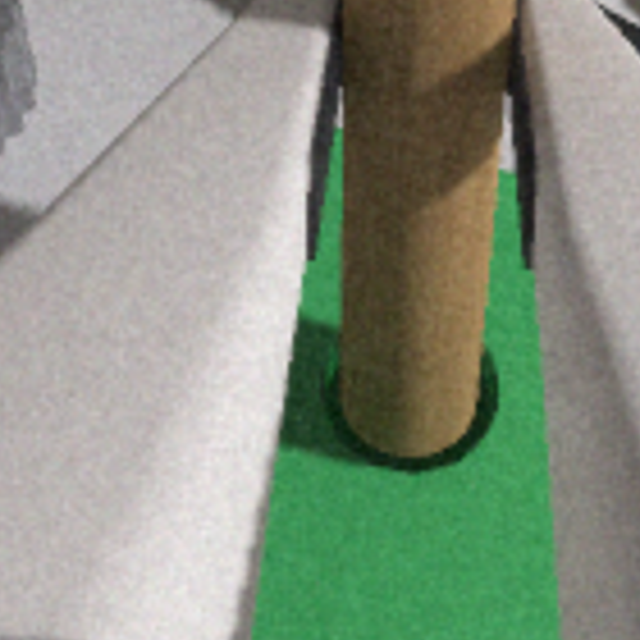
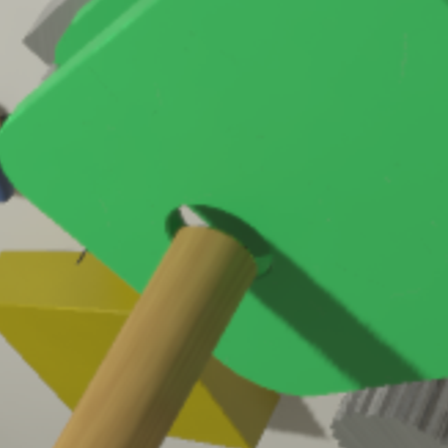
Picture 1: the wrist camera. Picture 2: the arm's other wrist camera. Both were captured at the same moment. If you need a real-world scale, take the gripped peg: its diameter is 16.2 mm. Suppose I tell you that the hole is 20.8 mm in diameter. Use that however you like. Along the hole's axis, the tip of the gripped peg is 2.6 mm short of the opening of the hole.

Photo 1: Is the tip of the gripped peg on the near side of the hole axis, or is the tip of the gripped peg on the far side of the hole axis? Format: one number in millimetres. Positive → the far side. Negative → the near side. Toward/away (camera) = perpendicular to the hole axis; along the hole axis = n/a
-2.8
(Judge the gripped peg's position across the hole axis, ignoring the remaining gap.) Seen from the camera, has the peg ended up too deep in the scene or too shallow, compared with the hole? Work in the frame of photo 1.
Too shallow
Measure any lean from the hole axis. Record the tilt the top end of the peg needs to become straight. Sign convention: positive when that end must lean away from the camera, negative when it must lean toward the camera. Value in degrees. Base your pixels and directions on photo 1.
-6°
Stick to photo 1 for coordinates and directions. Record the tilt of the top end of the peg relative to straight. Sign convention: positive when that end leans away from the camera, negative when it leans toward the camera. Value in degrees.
6°
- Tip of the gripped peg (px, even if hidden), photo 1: (408, 398)
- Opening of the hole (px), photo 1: (409, 386)
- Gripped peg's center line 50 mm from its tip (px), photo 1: (422, 124)
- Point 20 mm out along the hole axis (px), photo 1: (412, 304)
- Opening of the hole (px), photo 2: (218, 244)
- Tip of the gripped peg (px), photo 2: (219, 249)
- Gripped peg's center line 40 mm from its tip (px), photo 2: (114, 433)
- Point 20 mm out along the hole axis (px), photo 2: (172, 329)
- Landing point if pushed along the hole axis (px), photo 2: (225, 238)
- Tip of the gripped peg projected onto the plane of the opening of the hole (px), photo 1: (407, 408)
